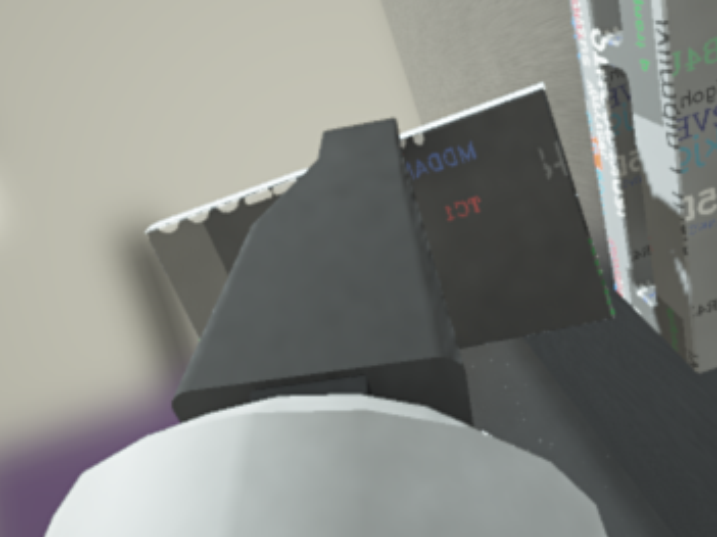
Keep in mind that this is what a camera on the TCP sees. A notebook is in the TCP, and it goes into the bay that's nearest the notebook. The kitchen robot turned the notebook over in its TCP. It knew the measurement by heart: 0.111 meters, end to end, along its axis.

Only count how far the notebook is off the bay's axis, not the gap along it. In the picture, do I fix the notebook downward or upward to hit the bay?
Fix it downward in the picture.

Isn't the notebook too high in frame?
Yes

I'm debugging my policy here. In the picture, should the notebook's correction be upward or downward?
Downward

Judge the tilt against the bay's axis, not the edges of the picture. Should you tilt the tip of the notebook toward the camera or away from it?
away

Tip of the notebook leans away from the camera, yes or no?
No

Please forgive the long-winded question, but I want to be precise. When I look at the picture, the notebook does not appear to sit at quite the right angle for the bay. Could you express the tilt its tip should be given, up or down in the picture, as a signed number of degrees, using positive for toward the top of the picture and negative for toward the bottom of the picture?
+4.0°

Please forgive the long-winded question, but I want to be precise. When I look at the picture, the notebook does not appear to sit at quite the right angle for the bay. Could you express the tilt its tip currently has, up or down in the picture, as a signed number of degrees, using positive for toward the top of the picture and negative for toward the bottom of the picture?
-4.0°

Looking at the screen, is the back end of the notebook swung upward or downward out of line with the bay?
upward

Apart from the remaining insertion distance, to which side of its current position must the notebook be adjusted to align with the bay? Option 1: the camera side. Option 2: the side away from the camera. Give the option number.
1

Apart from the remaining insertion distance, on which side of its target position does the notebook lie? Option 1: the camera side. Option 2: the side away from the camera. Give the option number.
2

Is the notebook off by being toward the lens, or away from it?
Away from the lens, 2.4 mm.
